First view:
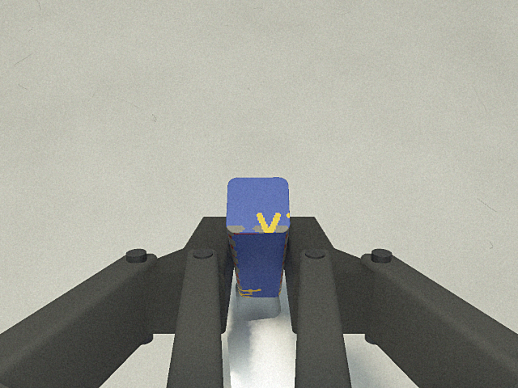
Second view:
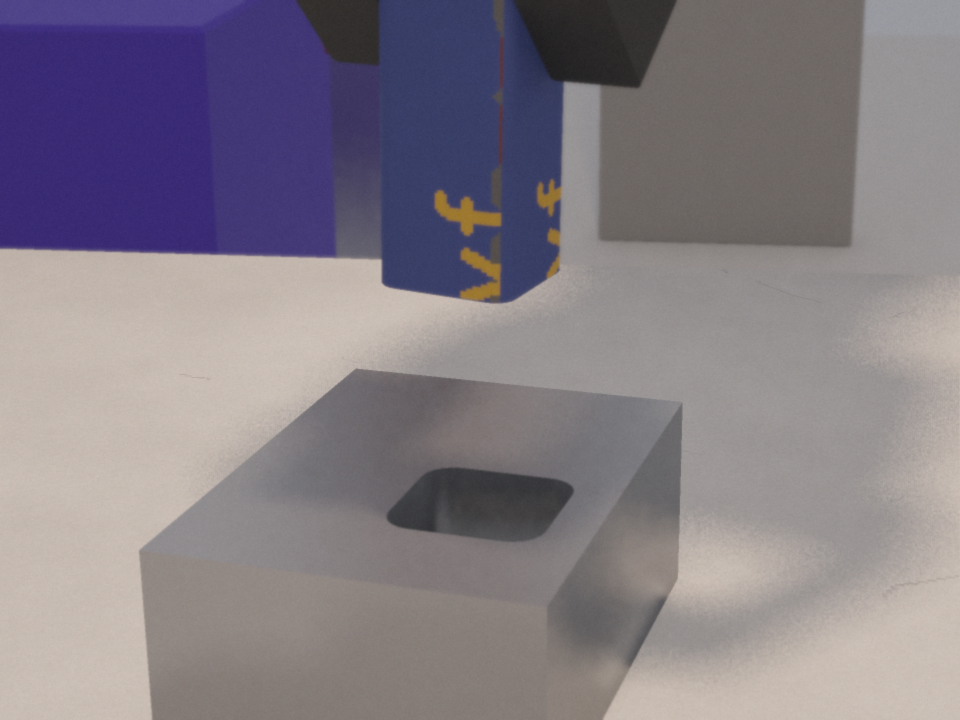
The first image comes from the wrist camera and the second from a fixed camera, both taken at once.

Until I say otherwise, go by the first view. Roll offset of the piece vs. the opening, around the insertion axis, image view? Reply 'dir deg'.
cw 7
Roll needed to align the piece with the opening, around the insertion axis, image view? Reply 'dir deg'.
ccw 7
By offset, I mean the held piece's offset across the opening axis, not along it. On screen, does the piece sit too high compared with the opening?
Yes
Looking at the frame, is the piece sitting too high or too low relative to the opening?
Too high
